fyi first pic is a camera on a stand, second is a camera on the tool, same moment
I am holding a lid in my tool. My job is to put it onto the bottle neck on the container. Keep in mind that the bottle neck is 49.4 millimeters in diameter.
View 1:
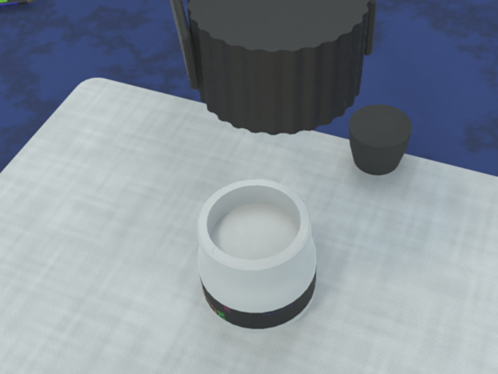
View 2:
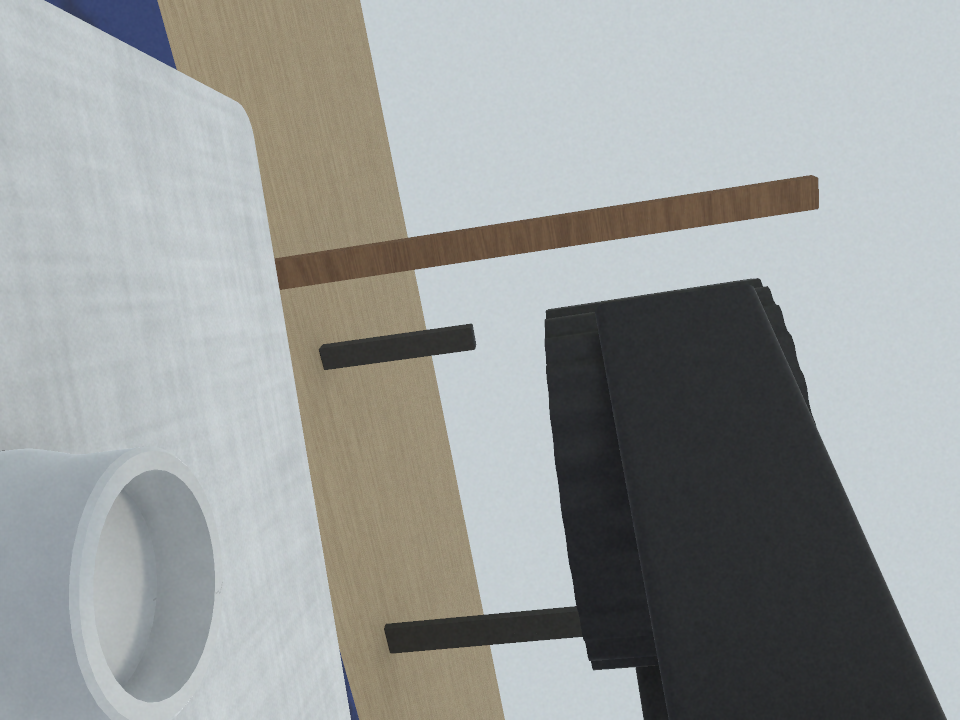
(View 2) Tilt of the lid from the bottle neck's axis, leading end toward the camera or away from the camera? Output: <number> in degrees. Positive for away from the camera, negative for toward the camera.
2
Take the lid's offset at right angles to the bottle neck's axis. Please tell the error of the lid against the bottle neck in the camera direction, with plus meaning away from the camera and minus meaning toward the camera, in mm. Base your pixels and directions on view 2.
-9.4 mm
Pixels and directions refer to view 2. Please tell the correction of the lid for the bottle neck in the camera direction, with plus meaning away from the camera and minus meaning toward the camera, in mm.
+9.4 mm
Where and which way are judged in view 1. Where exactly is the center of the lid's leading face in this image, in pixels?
(278, 79)
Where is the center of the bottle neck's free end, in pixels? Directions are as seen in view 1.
(253, 220)
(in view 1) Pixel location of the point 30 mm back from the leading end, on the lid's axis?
(277, 2)
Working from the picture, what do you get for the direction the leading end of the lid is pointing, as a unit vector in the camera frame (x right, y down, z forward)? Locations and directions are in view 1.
[0.03, 0.68, 0.73]
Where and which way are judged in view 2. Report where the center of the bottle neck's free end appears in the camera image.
(162, 581)
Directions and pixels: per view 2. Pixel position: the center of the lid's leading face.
(572, 483)
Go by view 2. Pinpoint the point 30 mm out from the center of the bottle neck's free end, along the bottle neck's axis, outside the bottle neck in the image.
(320, 565)
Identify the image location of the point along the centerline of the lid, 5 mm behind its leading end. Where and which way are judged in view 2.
(604, 479)
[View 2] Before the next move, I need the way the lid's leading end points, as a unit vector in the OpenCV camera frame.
[-0.98, 0.14, 0.16]
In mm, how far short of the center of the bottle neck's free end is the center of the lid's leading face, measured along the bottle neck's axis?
76.0 mm
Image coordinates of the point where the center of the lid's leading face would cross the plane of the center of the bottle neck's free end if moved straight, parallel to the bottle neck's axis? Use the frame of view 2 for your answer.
(131, 532)
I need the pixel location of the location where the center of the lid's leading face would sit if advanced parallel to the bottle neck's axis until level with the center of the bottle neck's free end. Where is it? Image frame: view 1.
(283, 216)
